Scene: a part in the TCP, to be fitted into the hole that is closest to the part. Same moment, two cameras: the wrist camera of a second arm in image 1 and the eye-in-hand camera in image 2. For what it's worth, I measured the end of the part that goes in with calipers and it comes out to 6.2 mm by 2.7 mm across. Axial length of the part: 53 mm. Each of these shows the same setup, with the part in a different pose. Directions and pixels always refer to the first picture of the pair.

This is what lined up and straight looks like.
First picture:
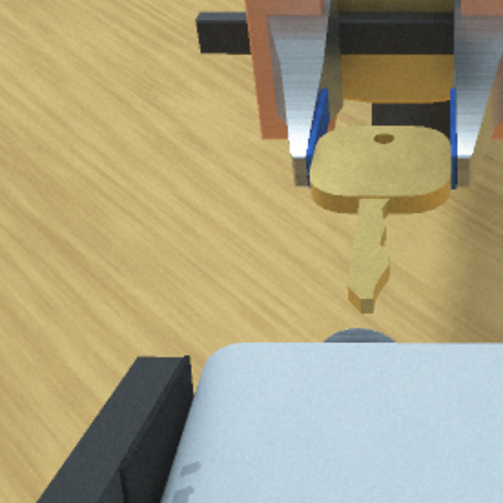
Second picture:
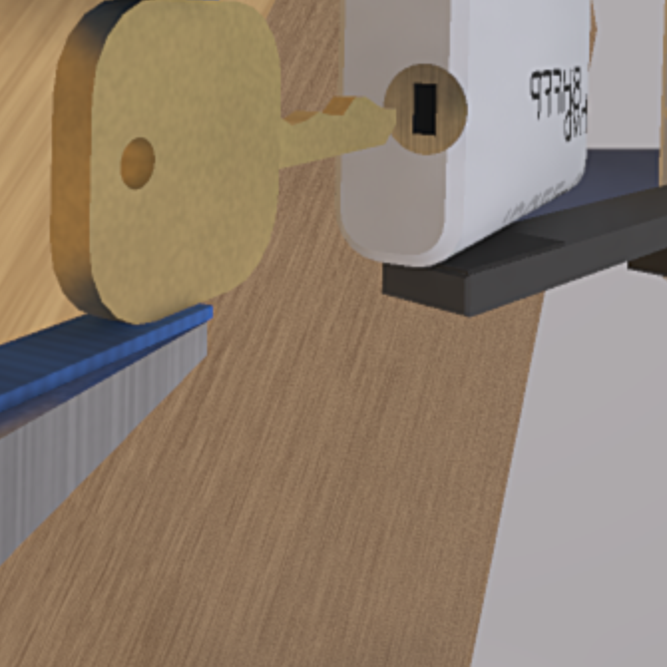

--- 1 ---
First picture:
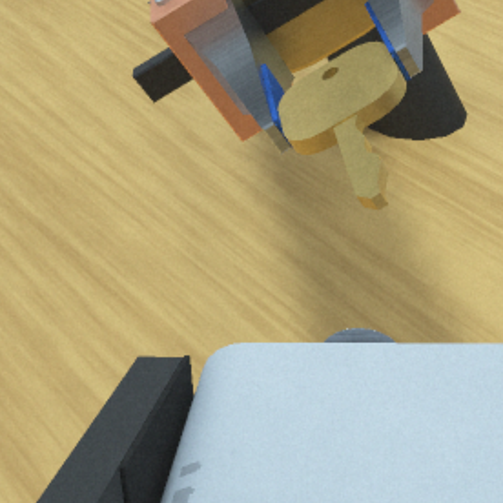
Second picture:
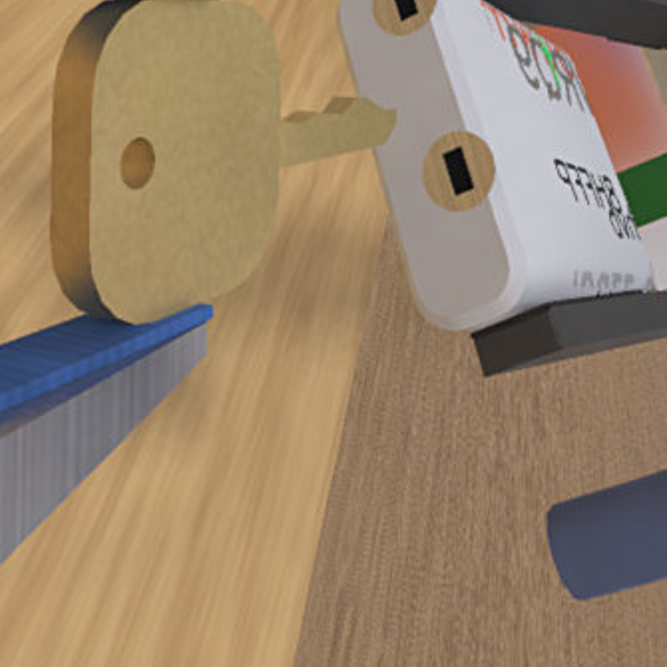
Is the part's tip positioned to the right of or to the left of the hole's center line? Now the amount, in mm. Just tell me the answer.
Right, 0.2 mm

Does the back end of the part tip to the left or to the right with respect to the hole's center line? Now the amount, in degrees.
Left, 14°

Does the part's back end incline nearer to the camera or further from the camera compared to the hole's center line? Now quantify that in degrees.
Further, 2°

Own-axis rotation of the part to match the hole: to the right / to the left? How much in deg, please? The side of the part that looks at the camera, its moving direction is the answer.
Right, 27°
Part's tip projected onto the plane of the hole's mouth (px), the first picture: (365, 328)

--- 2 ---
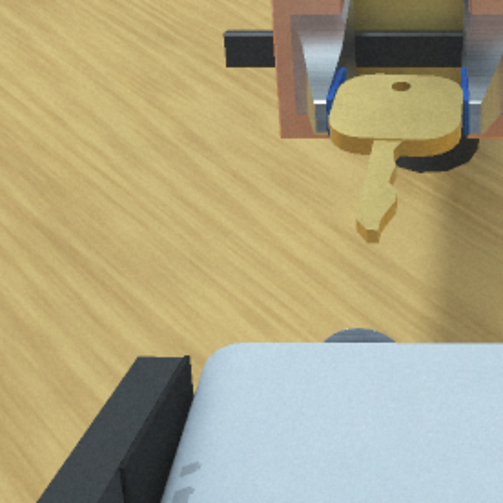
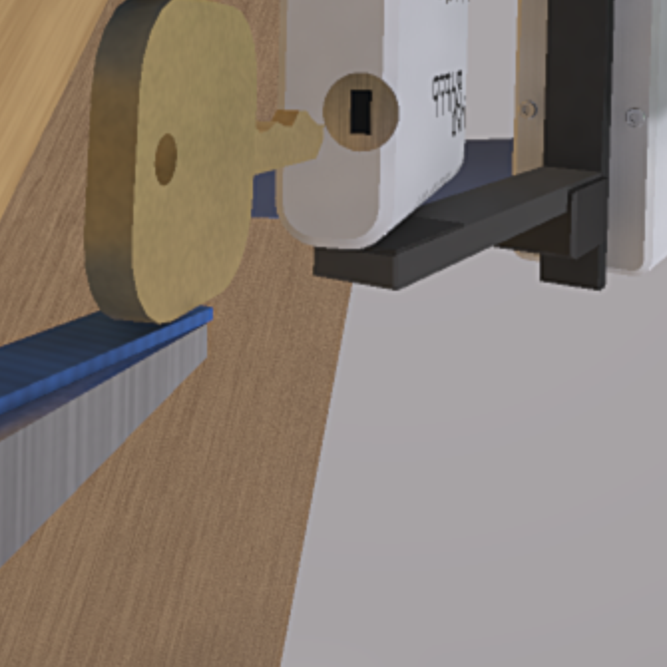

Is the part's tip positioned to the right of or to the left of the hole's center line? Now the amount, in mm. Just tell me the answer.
Left, 0.3 mm

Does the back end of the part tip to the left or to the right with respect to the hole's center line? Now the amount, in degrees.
Right, 3°

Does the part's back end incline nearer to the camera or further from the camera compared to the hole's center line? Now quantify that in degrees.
Nearer, 3°

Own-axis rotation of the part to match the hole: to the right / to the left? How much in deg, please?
0°
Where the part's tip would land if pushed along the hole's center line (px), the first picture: (359, 353)

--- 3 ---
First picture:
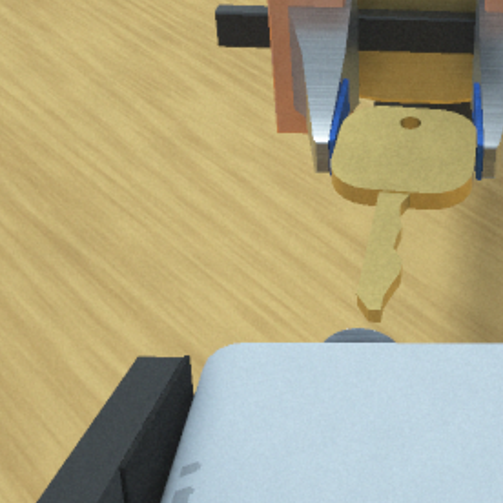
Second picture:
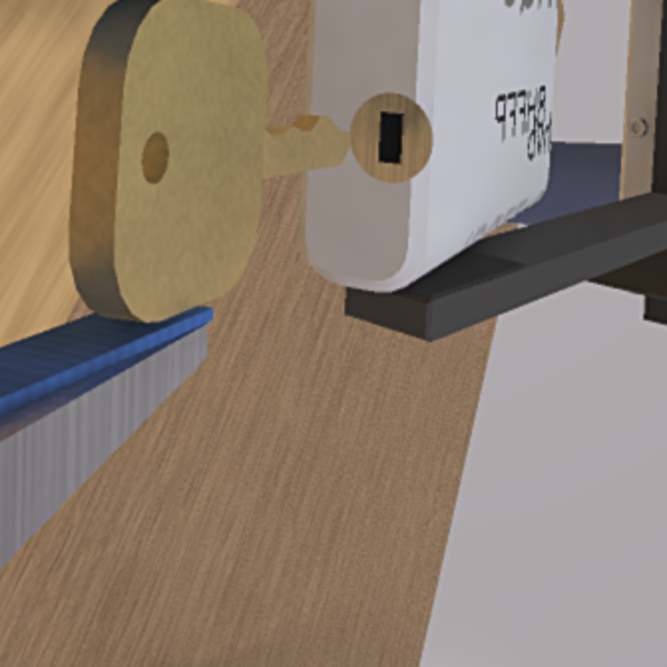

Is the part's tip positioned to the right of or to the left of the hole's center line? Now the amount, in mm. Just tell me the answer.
Right, 1.2 mm

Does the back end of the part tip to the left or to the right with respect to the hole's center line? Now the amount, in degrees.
Right, 4°

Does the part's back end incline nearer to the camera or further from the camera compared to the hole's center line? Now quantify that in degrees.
Nearer, 7°

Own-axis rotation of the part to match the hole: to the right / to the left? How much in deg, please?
Left, 2°
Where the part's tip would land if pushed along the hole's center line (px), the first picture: (368, 371)

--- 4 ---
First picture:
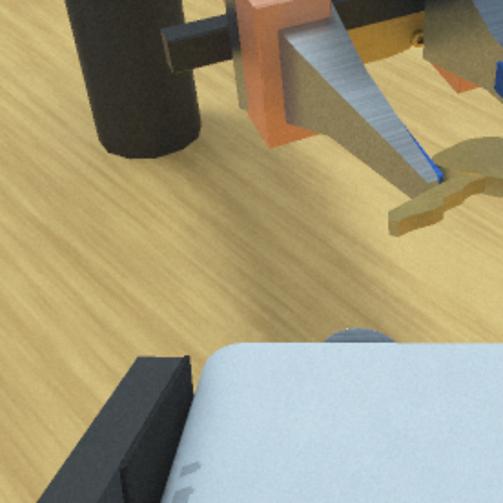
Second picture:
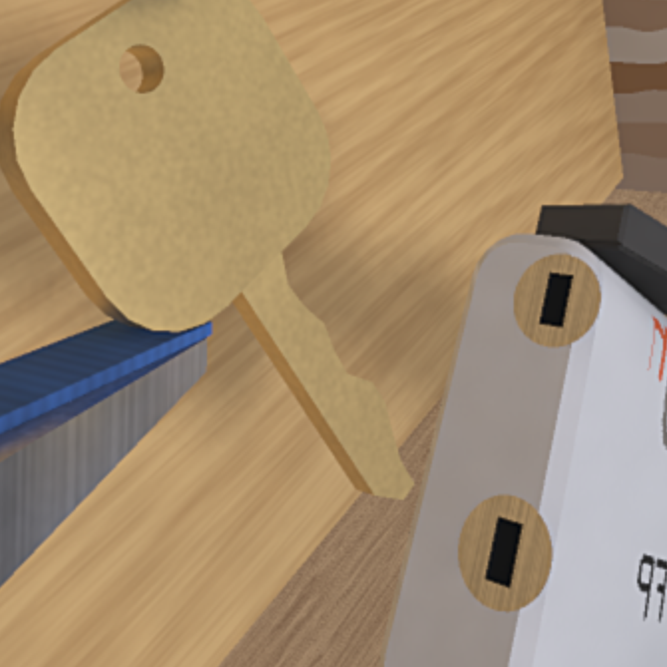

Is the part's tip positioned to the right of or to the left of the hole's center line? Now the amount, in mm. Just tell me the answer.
Right, 3.0 mm

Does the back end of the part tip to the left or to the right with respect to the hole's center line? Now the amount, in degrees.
Right, 32°

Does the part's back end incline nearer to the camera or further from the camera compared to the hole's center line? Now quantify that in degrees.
Further, 10°

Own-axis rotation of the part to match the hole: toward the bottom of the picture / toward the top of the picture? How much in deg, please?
Down, 3°
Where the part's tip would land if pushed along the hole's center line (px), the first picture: (384, 349)

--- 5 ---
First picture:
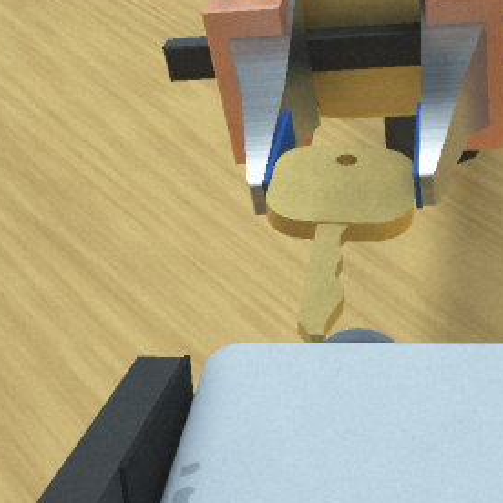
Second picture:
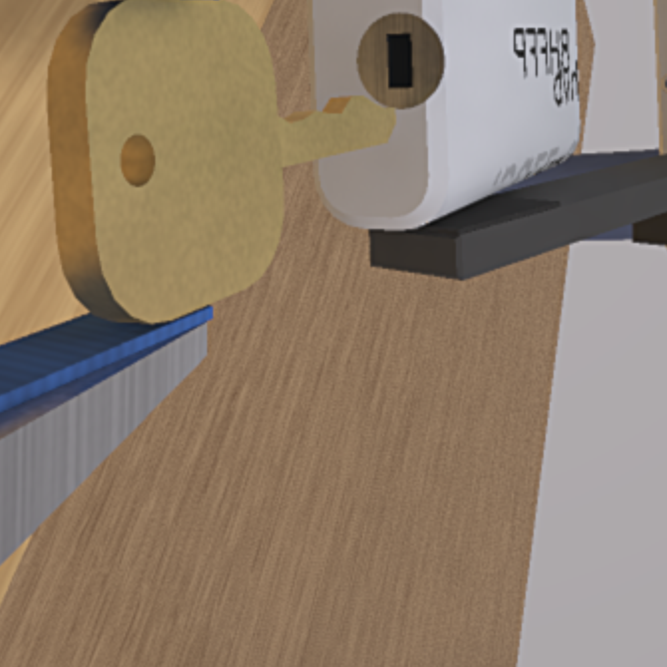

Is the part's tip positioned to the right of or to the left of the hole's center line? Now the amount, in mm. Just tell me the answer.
Left, 6.4 mm

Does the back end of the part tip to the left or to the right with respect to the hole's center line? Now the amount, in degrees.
0°

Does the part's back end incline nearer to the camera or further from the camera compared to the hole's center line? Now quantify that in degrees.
0°

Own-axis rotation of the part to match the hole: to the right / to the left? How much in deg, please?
Left, 3°
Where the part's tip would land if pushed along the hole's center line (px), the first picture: (313, 363)
